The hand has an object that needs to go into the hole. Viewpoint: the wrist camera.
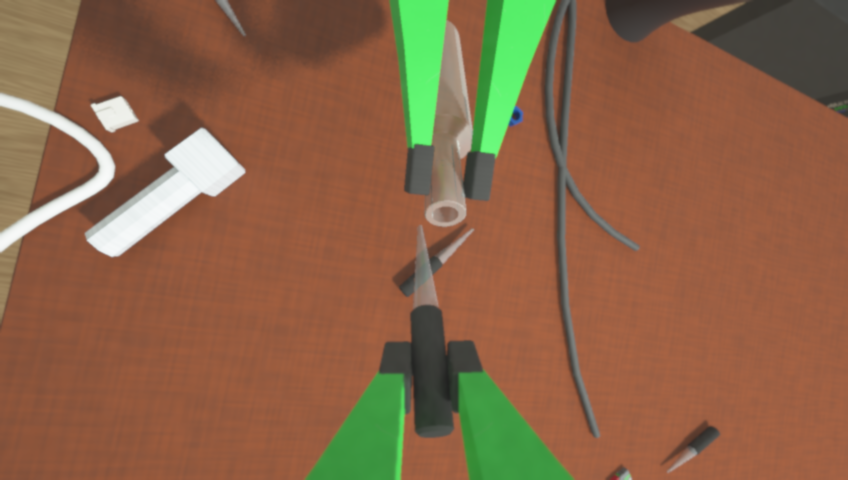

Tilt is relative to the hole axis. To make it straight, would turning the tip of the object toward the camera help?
Yes
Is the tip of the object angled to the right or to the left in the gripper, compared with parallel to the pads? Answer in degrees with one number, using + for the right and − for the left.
-2.6
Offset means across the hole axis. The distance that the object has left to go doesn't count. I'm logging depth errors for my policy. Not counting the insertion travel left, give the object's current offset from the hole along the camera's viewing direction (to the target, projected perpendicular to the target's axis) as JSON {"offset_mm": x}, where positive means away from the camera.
{"offset_mm": 4.5}
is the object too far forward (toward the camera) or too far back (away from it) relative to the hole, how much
too far back, 4.5 mm
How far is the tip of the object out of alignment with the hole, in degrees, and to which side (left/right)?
2.8 degrees, left
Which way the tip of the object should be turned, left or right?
It should be turned to the right.
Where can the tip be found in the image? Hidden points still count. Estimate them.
(419, 226)
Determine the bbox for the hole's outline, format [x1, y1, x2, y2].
[432, 206, 458, 222]
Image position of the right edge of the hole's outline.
(458, 214)
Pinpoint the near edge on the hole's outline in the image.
(445, 206)
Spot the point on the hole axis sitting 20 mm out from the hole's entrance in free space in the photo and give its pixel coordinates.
(448, 260)
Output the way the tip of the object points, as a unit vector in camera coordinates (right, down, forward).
[-0.06, -0.77, 0.63]
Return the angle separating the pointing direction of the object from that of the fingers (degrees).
41.4 degrees
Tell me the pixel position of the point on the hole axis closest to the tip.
(445, 218)
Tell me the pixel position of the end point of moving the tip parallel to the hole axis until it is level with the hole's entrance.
(419, 222)
